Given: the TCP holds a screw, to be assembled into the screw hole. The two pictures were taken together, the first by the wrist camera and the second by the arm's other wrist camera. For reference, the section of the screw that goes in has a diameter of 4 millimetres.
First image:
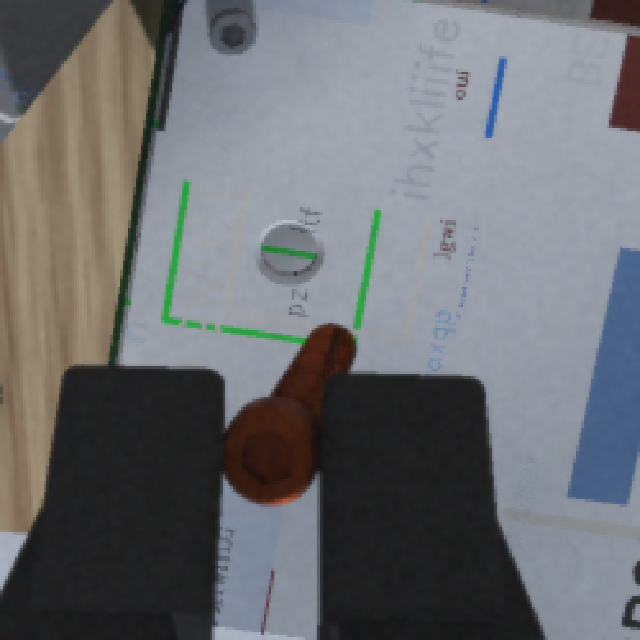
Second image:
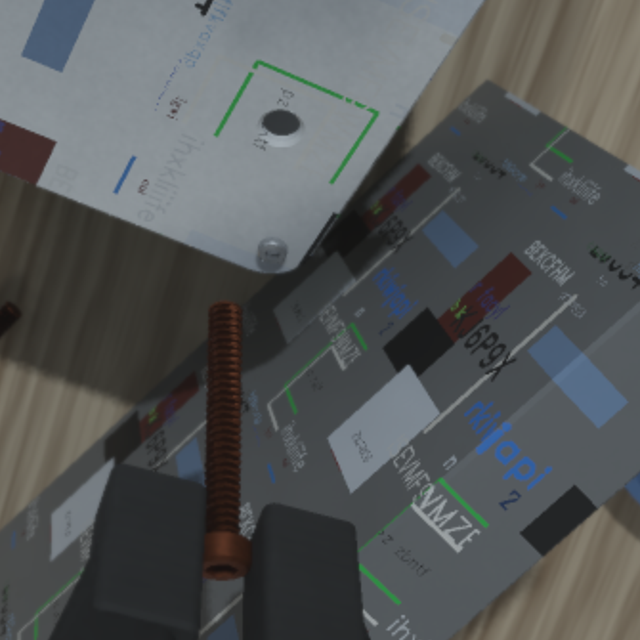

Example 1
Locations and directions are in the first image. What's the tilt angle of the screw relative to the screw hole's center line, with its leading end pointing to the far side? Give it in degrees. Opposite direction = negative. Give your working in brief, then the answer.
Leading end at (331, 348)
30 mm back along its center line: (271, 451)
If it were straight, that would be at (337, 552)
The difference has a component of 93.7 px to the near side
At about 14.72 px/mm, that's 93.7 / 14.72 = 6.4 mm
Its back end leans asin(6.4 / 30) = 12° that way, so its leading end points to the far side
Answer: 12

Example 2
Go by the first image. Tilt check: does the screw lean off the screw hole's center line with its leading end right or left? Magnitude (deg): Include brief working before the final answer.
Leading end at (331, 348)
30 mm back along its center line: (271, 451)
If it were straight, that would be at (337, 552)
The difference has a component of 65.0 px left
At about 16.24 px/mm, that's 65.0 / 16.24 = 4.0 mm
Its back end leans asin(4.0 / 30) = 8° that way, so its leading end points right
Answer: Right, 8°

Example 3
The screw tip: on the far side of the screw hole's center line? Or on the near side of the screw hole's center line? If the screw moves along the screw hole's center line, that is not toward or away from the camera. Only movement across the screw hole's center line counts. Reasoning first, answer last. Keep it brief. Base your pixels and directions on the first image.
The first image: leading end at (331, 348), screw hole at (289, 252)
The second image: leading end at (225, 309), screw hole at (280, 128)
Let g be the gap along the axis, d the offset away from the first image's camera, and s the offset to the right in the first image
s ≈ 3.3 mm
In the first image it looks 7.0 mm out along the axis: 0.38 g + 0.93 d - 0.02 s = 7.0
In the second image it looks 21.2 mm out along the axis: 0.6 g - 0.78 d - 0.16 s = 21.2
Solving: g = 30.1 mm, d = -4.7 mm
Answer: Near side

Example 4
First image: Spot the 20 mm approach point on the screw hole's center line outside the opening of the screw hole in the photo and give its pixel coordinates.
(287, 349)

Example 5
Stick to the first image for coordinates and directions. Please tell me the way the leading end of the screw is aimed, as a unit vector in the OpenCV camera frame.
[0.13, -0.04, 0.99]

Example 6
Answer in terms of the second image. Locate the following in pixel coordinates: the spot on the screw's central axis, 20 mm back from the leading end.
(222, 468)

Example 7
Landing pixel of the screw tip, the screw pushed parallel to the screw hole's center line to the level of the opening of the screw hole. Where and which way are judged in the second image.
(246, 149)

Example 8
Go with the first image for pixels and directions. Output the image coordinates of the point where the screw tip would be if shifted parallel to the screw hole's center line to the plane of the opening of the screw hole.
(327, 202)
